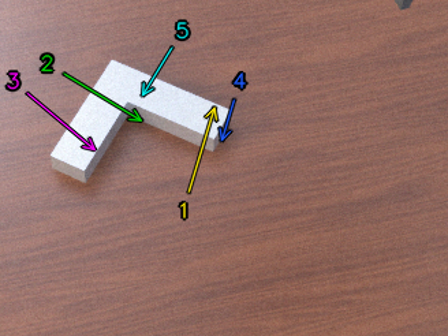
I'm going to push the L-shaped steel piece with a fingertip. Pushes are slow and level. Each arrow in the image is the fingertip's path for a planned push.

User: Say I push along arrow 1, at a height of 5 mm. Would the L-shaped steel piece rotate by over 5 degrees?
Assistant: Yes
